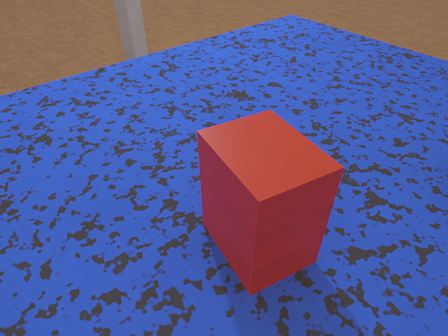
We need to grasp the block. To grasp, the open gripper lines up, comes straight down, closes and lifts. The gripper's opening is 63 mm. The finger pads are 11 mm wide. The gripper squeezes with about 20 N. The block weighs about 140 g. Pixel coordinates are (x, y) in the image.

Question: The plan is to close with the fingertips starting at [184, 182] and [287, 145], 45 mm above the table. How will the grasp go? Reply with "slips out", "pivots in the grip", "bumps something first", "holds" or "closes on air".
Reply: holds
